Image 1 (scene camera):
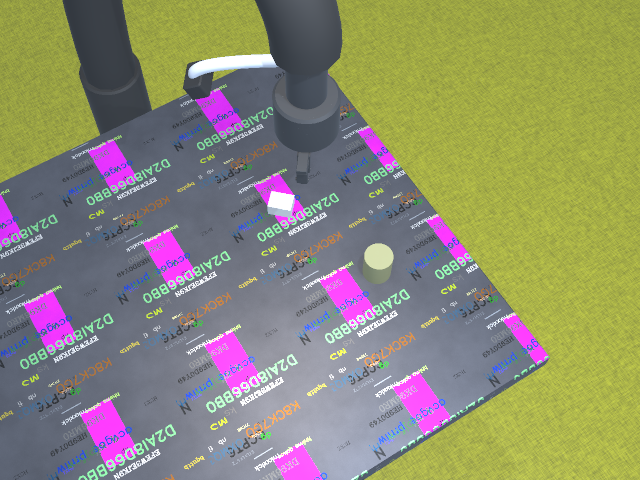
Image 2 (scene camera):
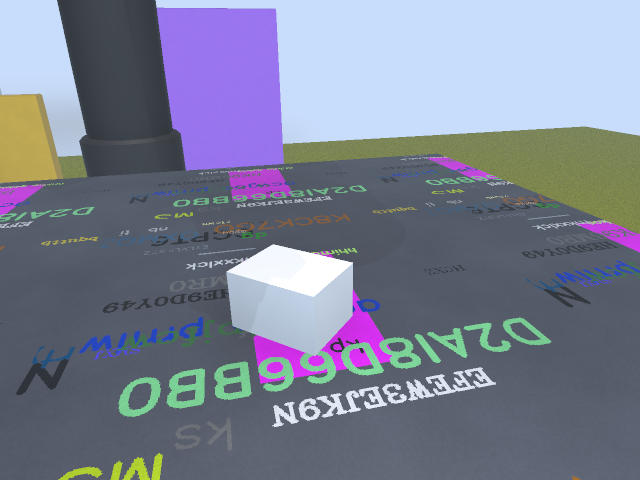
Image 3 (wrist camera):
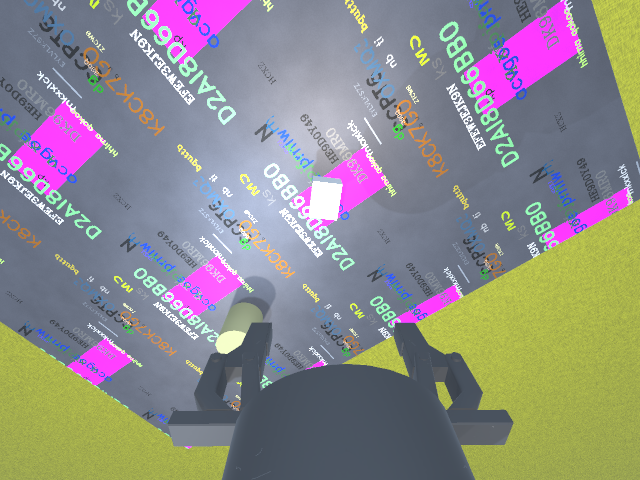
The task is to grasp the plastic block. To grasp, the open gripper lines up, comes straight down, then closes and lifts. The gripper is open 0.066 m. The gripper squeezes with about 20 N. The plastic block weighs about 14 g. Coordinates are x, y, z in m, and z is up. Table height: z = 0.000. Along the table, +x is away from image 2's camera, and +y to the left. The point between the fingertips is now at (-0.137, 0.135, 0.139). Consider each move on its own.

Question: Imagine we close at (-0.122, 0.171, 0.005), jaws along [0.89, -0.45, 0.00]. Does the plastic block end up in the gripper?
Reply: Yes

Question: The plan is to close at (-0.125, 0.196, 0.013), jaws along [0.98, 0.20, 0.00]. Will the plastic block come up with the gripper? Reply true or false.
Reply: false

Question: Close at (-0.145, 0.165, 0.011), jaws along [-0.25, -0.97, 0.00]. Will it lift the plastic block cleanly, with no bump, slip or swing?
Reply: No.
